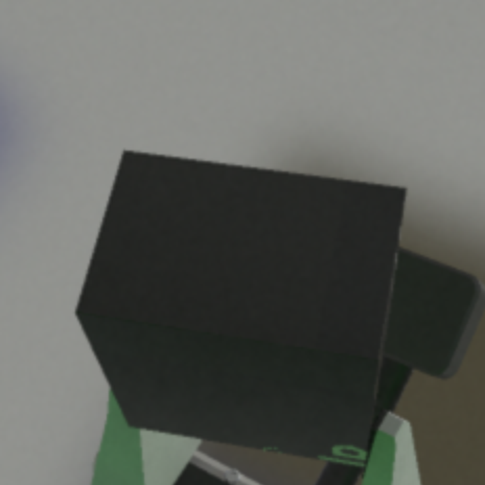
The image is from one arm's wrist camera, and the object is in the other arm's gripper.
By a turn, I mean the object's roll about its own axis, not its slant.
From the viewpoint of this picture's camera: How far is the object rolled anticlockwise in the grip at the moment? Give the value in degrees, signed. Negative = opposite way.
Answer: 19
